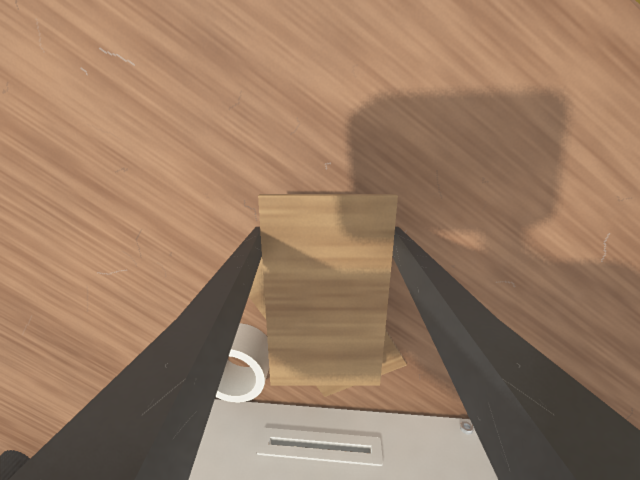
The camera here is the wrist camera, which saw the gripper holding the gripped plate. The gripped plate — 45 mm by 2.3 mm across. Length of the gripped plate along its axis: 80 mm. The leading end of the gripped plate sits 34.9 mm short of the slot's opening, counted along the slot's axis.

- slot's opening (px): (319, 445)
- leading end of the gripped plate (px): (325, 383)
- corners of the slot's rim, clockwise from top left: (270, 437), (370, 446), (371, 452), (269, 443)
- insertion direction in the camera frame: [0.00, 0.93, 0.37]
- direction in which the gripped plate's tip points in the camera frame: [0.00, 0.93, 0.37]
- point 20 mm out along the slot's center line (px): (319, 412)
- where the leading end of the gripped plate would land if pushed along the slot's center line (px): (324, 442)
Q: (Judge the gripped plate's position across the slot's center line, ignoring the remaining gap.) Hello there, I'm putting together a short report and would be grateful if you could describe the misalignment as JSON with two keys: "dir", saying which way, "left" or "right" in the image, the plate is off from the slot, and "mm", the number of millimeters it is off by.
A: {"dir": "right", "mm": 2}
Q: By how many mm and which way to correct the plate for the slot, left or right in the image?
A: 2 mm left
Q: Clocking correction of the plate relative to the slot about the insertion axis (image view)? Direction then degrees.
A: CW 5 deg
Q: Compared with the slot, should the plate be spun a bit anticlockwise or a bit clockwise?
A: clockwise
